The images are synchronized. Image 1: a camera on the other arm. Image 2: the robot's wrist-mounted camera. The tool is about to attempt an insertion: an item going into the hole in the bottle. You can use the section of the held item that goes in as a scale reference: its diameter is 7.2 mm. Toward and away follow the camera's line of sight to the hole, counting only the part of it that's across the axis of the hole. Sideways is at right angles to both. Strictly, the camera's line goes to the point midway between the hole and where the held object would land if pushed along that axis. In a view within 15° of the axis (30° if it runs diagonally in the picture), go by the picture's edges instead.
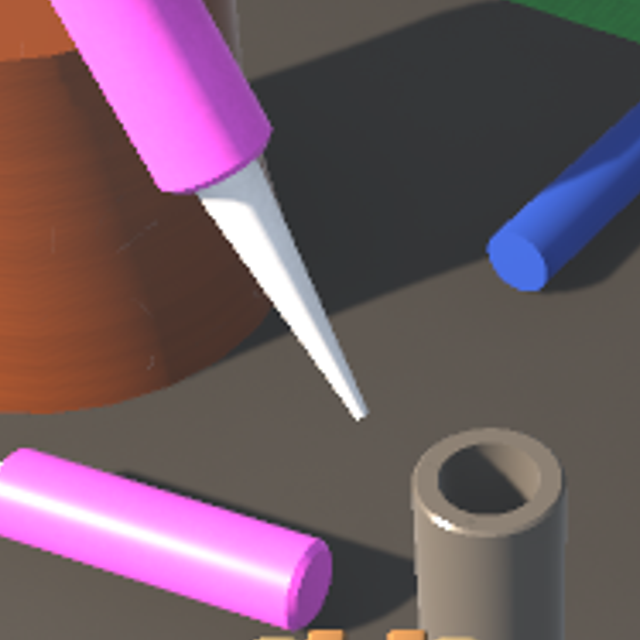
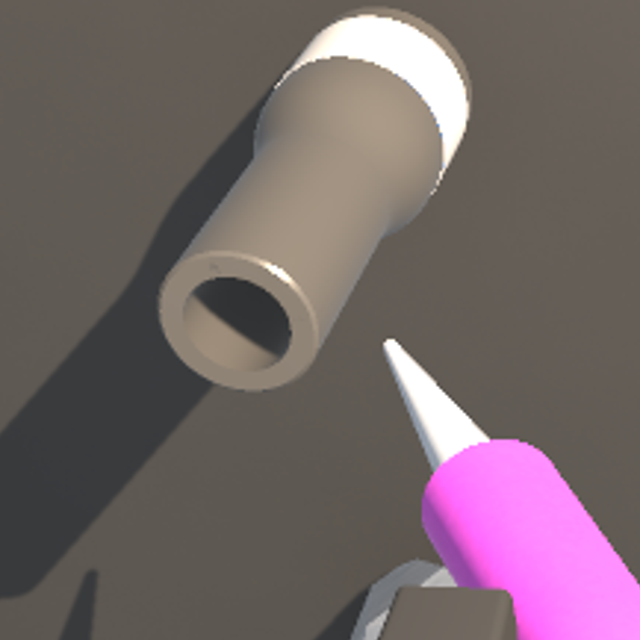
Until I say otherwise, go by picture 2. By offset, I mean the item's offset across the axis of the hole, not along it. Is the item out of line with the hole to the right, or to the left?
right

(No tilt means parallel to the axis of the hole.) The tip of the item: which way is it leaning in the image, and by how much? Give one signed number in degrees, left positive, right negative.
23.8°
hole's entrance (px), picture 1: [489, 478]
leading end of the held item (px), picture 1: [361, 414]
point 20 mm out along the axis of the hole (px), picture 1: [485, 329]
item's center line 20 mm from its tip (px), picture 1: [272, 256]
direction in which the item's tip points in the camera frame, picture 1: [0.42, 0.82, 0.39]
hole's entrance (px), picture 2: [237, 324]
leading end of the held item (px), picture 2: [390, 346]
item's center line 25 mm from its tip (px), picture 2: [467, 464]
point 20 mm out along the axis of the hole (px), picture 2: [174, 423]
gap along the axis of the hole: 2 mm
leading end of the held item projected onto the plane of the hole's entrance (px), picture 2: [394, 338]
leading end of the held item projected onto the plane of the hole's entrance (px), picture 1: [362, 427]

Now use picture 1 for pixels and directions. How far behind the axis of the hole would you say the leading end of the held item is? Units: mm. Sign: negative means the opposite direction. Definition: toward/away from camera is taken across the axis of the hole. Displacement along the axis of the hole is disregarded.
9

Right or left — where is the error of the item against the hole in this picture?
Left
